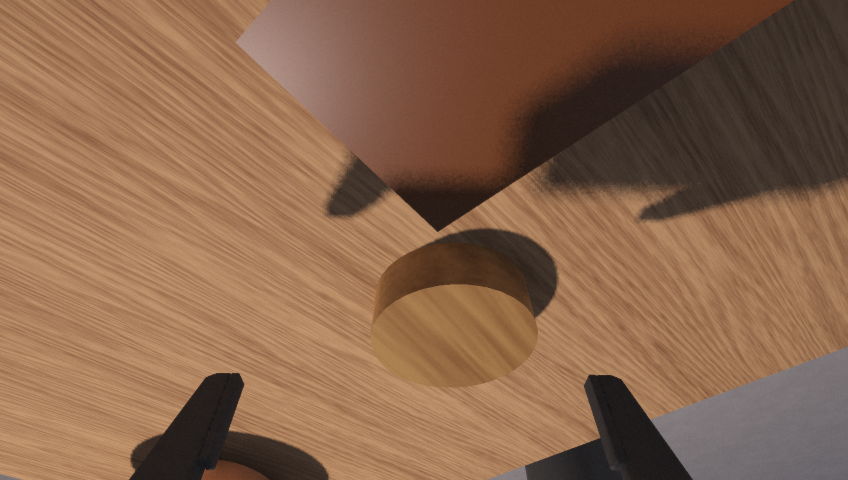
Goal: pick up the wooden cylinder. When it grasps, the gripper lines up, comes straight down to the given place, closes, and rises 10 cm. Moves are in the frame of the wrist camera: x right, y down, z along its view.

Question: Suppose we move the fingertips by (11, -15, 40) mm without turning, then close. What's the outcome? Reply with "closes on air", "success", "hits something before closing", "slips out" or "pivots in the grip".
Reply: success

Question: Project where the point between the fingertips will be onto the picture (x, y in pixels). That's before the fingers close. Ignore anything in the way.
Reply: (446, 304)

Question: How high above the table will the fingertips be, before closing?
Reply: 15 mm
